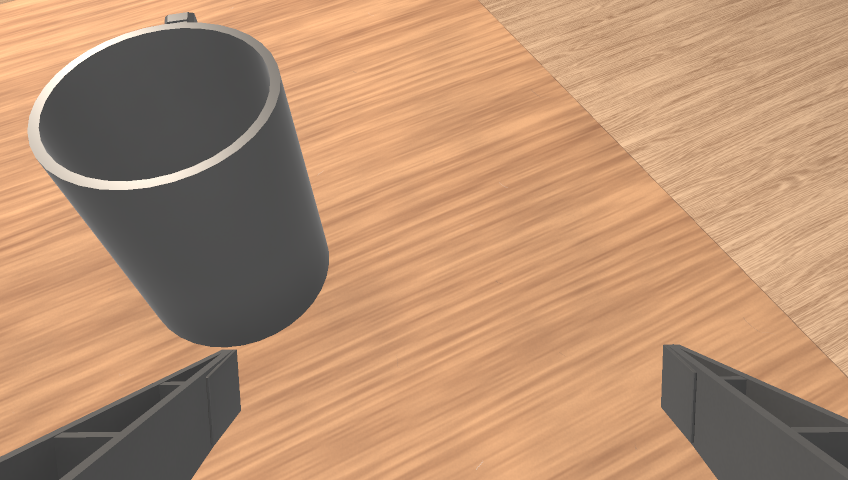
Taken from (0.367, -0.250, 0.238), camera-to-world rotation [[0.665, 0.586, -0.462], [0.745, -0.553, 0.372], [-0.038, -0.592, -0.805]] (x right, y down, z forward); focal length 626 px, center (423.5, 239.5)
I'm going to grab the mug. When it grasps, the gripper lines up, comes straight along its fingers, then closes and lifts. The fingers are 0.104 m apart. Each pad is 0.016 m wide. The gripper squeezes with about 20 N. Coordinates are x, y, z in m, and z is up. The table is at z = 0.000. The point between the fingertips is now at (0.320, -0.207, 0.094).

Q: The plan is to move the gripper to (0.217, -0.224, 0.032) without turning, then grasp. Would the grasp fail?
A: Yes.

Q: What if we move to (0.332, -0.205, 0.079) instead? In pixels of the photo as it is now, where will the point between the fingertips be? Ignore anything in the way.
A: (488, 429)

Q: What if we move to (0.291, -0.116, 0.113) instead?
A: (606, 91)
